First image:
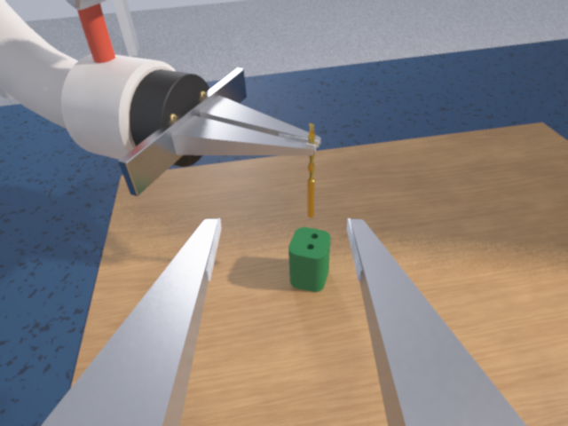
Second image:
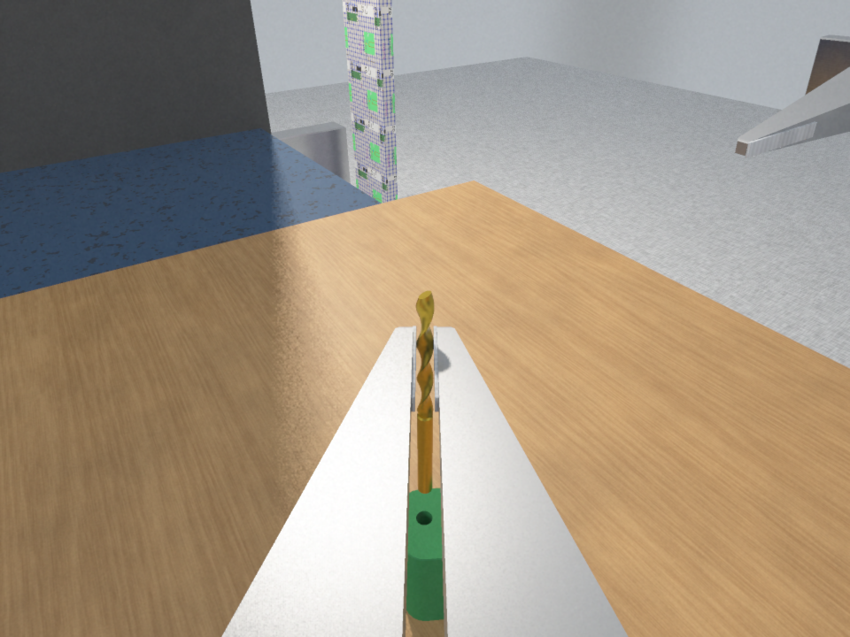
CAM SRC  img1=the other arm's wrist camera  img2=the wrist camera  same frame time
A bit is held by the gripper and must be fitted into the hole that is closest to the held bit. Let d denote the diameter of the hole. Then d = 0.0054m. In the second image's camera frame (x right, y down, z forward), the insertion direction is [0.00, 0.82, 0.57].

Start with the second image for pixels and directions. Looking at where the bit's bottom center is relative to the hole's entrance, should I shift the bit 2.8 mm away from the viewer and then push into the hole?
Yes. It's already straight, so go ahead.
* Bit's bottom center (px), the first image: (310, 216)
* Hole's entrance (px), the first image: (314, 236)
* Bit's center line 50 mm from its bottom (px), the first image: (311, 154)
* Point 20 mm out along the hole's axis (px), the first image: (314, 215)
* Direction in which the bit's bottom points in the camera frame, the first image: [0.04, 0.75, 0.66]
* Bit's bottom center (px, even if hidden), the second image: (425, 488)
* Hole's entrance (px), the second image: (424, 517)
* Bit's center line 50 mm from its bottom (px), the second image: (425, 360)
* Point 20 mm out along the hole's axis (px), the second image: (424, 477)
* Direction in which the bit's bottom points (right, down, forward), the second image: [0.00, 0.82, 0.57]
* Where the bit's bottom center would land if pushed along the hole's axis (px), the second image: (425, 525)
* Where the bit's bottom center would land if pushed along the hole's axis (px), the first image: (310, 235)
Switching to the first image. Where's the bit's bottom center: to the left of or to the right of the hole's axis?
Left
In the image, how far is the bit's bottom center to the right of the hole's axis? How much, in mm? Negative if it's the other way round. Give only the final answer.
-2.7
